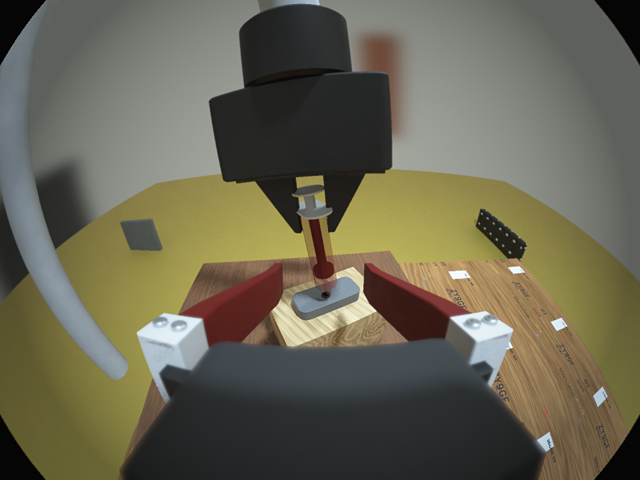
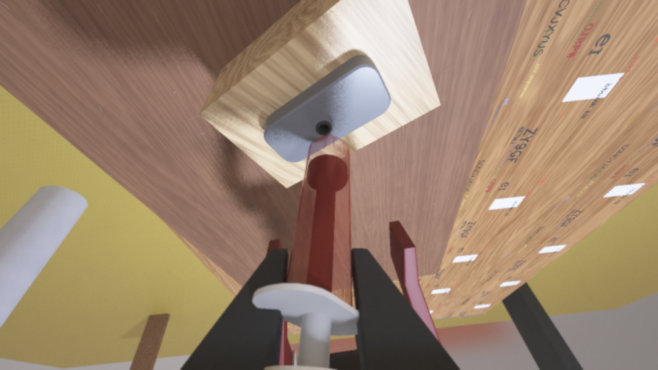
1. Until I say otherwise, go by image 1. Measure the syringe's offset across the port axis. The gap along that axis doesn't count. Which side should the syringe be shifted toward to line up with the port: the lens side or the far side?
the far side
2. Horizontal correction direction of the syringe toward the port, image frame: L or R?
L
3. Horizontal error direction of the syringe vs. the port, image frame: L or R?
R
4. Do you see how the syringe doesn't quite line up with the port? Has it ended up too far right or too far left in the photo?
It's ended up too far right.
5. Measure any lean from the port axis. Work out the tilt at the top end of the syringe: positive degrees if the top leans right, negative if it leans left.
-8°
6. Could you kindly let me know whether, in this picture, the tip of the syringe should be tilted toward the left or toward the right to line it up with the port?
The tip should be tilted toward the left.
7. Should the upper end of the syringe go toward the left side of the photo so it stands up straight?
No
